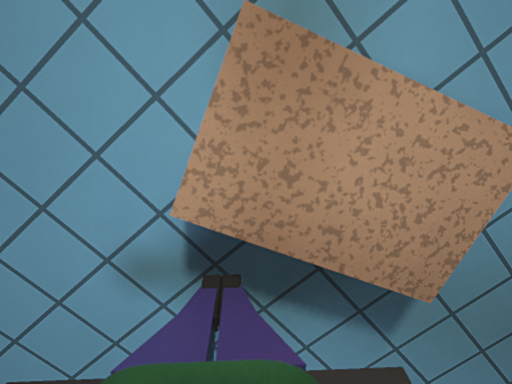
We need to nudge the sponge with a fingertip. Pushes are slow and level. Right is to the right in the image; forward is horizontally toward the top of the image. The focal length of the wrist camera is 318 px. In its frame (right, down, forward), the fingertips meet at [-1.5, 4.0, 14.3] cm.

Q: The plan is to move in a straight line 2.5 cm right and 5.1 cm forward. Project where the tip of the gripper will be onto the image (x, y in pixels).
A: [280, 171]

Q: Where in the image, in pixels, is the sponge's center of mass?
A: [341, 167]

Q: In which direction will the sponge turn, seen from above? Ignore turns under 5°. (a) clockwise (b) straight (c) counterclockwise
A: a

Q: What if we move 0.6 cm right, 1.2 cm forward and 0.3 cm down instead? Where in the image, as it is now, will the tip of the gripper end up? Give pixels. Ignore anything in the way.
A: [235, 253]

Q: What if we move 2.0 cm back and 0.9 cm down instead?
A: [224, 303]

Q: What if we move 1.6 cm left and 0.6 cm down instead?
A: [188, 274]

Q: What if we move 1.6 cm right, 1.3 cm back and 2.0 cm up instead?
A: [259, 337]

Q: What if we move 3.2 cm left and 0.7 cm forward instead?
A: [147, 270]

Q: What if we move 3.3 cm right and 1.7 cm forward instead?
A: [298, 247]
